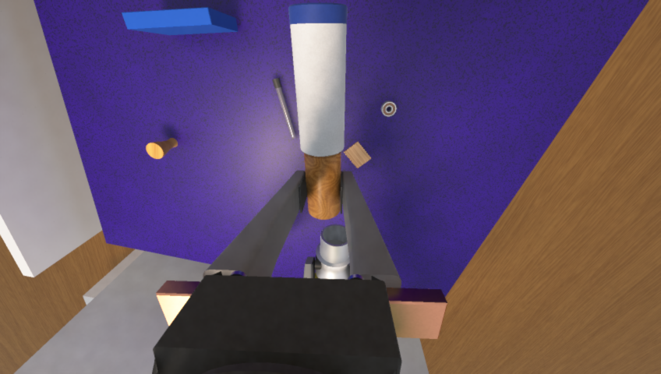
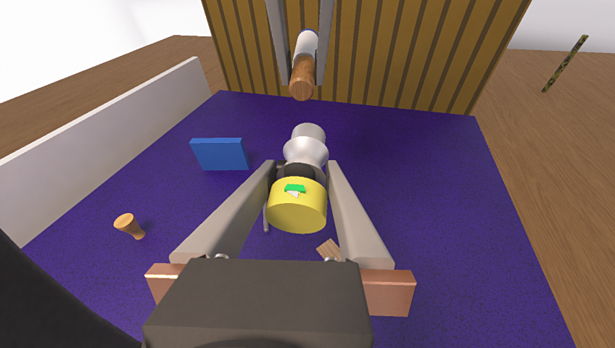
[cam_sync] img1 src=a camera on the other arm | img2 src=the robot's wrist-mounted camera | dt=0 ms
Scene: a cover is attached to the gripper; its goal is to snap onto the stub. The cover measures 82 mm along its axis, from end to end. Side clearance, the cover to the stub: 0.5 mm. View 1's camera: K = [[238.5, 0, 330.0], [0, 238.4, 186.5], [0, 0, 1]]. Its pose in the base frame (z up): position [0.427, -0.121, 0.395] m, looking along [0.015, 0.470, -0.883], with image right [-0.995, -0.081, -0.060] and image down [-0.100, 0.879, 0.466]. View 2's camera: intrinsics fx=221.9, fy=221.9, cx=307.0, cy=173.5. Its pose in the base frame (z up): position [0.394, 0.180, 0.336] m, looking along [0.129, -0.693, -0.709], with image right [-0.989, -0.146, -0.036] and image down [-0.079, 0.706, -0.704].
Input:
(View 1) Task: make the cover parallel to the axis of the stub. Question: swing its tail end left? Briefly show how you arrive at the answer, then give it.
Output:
Leading end at [336, 234]
50 mm back along its center line: [333, 269]
If it were straight, that would be at [336, 270]
The difference has a component of 2.6 px left
At about 0.96 px/mm, that's 2.6 / 0.96 = 2.7 mm
Its tail end leans asin(2.7 / 50) = 3° that way, so its leading end points right
=> no
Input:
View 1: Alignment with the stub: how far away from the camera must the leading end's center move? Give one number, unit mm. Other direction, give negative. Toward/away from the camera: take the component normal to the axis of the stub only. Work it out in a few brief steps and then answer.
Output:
View 1: leading end at [336, 234], stub at [324, 211]
View 2: leading end at [308, 136], stub at [301, 91]
Let g be the gap along the axis, d the offset away from view 1's camera, and s the offset to the right in view 1
s ≈ 9.8 mm
In view 1 it looks 22.0 mm out along the axis: 0.79 g - 0.62 d + 0.02 s = 22.0
In view 2 it looks 35.9 mm out along the axis: 0.5 g + 0.86 d - 0.11 s = 35.9
Solving: g = 42.1 mm, d = 18.5 mm
=> -18.5
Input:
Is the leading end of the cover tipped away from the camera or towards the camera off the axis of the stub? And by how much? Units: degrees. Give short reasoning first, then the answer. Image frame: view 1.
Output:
Leading end at [336, 234]
50 mm back along its center line: [333, 269]
If it were straight, that would be at [336, 270]
The difference has a component of 0.2 px away from the camera
At about 0.8 px/mm, that's 0.2 / 0.8 = 0.2 mm
Its tail end leans asin(0.2 / 50) = 0° that way
=> 0°
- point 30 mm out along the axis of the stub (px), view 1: [325, 239]
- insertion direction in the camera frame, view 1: [-0.01, -0.84, -0.54]
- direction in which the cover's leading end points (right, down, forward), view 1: [0.04, -0.84, -0.54]
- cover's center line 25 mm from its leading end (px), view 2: [305, 156]
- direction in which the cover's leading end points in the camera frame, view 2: [0.11, -0.76, 0.64]
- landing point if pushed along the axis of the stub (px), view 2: [310, 108]
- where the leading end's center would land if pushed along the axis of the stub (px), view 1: [336, 197]
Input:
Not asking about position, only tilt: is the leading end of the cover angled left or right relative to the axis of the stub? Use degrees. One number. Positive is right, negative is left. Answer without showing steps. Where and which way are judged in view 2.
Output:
3
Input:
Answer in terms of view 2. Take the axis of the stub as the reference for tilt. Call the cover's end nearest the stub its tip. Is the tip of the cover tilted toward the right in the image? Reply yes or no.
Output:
yes
